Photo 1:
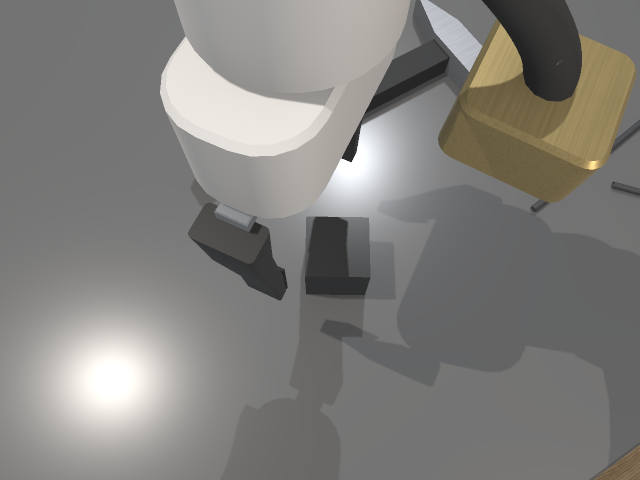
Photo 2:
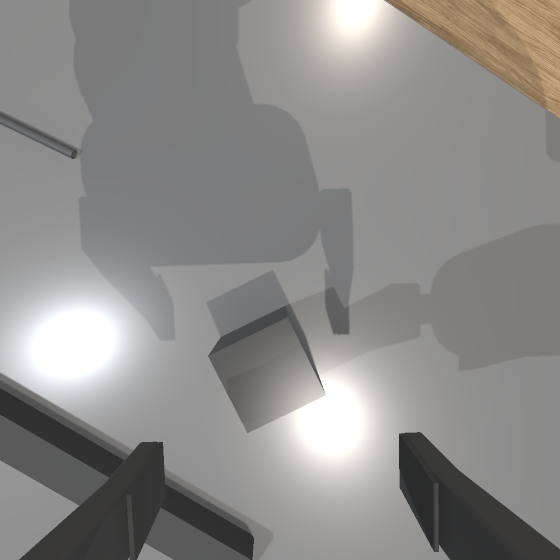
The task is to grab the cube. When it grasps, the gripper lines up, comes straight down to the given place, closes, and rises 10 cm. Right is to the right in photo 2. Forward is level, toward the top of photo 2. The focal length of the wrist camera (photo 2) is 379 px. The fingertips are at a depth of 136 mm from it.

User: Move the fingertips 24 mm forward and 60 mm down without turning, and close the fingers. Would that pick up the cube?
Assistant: Yes.

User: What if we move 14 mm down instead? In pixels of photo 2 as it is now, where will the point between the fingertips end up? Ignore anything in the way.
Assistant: (281, 445)

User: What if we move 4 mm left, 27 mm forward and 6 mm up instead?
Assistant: (270, 396)

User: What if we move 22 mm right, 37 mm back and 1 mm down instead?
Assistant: (342, 557)

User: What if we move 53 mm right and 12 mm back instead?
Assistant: (428, 496)

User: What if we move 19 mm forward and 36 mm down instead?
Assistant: (280, 379)
